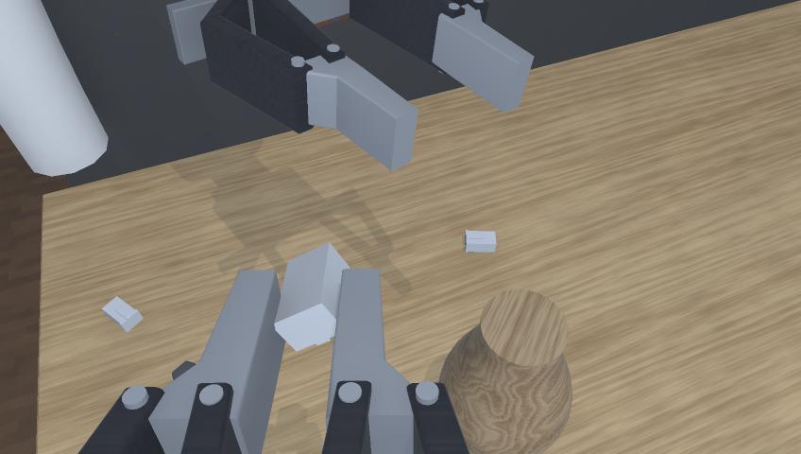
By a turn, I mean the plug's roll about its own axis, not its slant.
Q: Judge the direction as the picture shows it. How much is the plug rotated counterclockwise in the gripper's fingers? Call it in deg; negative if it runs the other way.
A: 28
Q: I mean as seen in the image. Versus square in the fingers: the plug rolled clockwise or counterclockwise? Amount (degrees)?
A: counterclockwise, 28°
